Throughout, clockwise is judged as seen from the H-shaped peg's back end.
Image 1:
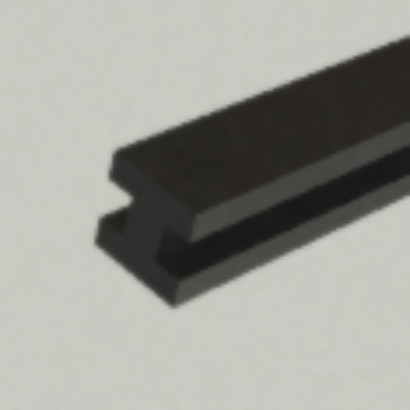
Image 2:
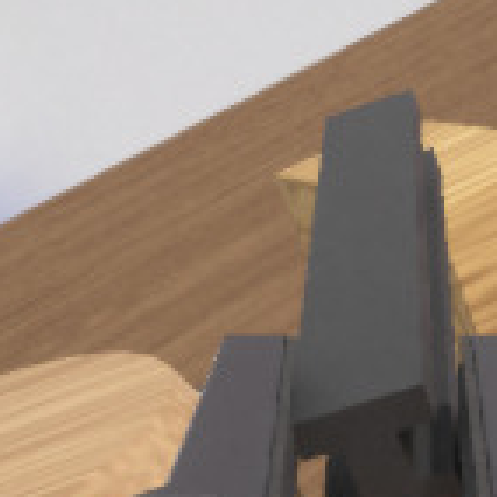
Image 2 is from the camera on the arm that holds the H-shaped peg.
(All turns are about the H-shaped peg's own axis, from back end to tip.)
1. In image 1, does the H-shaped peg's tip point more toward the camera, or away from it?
Toward
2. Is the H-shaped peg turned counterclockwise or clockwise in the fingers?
Counterclockwise
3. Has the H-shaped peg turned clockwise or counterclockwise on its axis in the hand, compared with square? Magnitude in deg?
19° counterclockwise
